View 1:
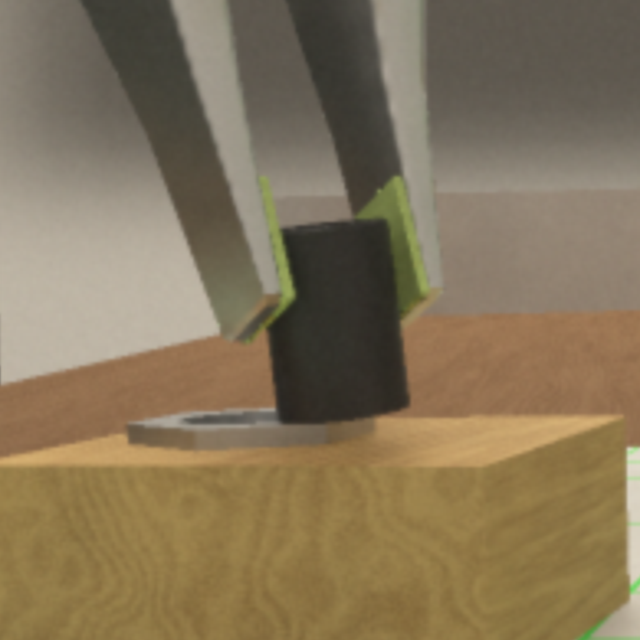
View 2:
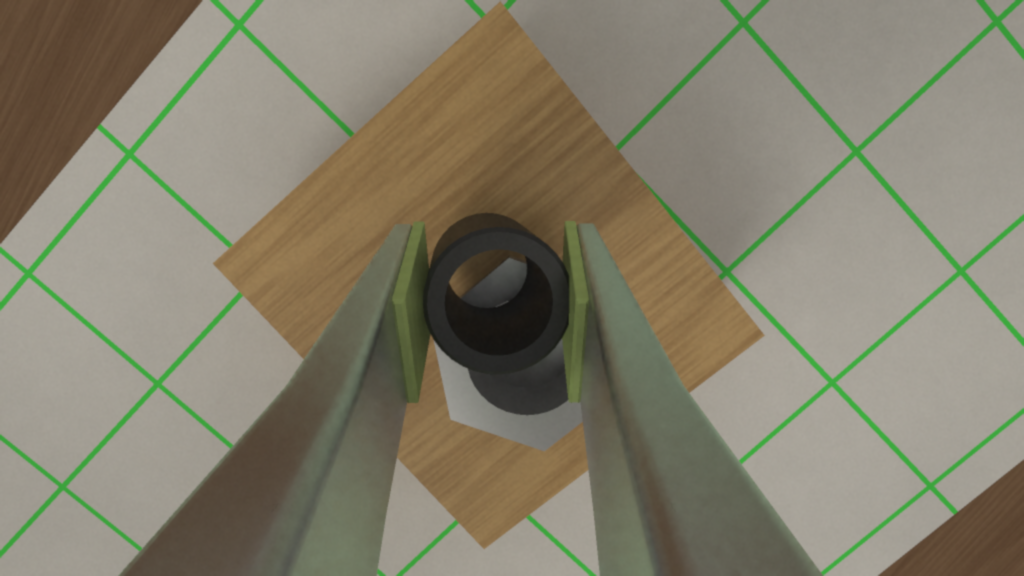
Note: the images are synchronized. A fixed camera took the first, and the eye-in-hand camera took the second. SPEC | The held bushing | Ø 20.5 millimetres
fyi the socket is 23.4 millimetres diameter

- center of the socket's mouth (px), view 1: [253, 417]
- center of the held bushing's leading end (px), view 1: [344, 412]
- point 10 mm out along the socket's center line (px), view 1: [251, 355]
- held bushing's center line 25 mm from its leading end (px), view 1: [325, 254]
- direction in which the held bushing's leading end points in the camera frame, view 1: [0.10, 0.99, 0.08]
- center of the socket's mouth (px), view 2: [527, 357]
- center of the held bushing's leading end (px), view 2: [487, 268]
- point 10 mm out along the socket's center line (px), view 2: [528, 375]
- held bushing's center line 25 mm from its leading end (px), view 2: [496, 296]
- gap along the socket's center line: 1.2 mm
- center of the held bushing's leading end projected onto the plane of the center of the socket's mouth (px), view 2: [487, 267]
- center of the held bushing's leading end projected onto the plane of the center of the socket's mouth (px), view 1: [344, 420]
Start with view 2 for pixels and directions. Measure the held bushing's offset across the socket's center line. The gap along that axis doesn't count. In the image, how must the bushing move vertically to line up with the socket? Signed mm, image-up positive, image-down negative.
-17.4 mm
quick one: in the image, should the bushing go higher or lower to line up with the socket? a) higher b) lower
b
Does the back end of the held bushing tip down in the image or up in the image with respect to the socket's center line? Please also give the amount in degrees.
0 degrees
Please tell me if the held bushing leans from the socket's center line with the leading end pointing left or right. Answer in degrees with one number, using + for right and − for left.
-6
